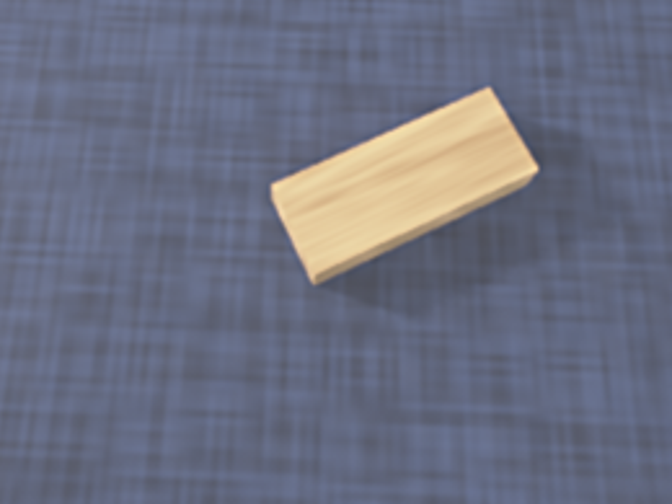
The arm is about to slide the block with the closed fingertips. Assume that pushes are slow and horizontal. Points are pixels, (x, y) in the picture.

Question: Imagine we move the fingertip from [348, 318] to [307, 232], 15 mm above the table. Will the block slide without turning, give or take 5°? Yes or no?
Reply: No
